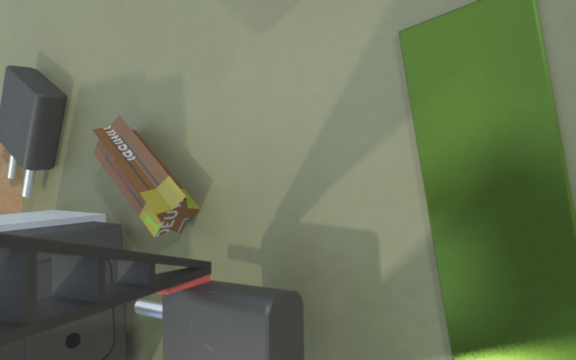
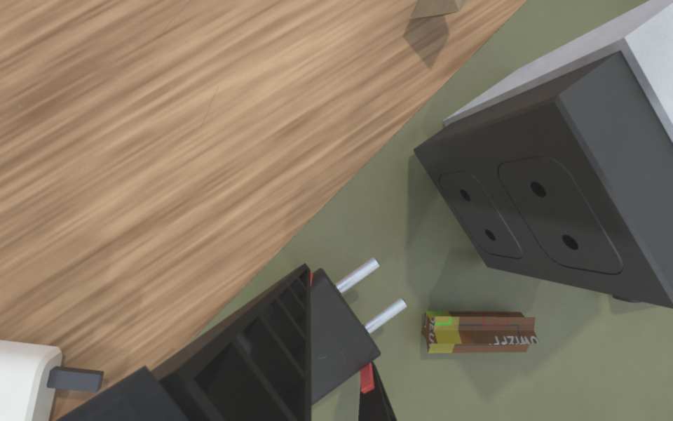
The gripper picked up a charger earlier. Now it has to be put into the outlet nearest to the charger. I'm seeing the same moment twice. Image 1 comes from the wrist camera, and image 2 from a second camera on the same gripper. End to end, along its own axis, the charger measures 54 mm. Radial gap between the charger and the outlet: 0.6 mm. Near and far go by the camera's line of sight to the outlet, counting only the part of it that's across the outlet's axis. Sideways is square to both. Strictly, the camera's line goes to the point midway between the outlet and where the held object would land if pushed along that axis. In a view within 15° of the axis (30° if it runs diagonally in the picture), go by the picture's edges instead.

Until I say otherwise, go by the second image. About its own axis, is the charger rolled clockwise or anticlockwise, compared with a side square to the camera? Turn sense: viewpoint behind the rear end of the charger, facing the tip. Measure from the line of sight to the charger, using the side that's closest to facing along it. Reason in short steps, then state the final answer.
Across its tip, its midline runs from (374, 256) to (407, 305)
Square to the camera, that would run from (373, 256) to (410, 307)
So it's rolled about 21° clockwise
Answer: clockwise
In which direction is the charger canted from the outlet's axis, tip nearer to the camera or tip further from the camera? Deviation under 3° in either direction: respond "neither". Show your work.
If it were straight, the charger would be seen about 80° from end-on
It's seen about 86° from end-on
Its rear end leans 86 - 80 = 6° further from the camera, so its tip points nearer to the camera
Answer: nearer
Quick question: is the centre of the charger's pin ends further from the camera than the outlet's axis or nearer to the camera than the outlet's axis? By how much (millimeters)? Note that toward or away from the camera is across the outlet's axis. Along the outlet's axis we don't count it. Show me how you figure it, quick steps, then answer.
The second image: tip at (391, 281), outlet at (477, 215)
The first image: tip at (139, 338), outlet at (71, 313)
Let g be the gap along the axis, d the offset away from the second image's camera, and s the offset downward in the second image
s ≈ 0.2 mm
In the second image it looks 39.7 mm out along the axis: 0.92 g + 0.4 d = 39.7
In the first image it looks 0.3 mm across the axis (down is positive): -0.75 d - 0.66 s = 0.3
Solving: g = 43.4 mm, d = -0.6 mm
Answer: 0.6 mm nearer
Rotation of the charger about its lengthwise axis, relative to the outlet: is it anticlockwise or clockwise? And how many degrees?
3° clockwise
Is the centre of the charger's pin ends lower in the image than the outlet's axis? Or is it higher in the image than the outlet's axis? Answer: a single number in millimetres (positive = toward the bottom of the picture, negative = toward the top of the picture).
0.2
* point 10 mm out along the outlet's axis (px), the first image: (85, 318)
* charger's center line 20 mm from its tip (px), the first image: (186, 350)
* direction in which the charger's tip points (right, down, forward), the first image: [-0.80, 0.02, 0.59]
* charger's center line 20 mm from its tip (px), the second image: (347, 312)
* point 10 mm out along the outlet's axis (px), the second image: (458, 229)
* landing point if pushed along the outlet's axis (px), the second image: (478, 215)
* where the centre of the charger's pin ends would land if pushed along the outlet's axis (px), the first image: (70, 314)
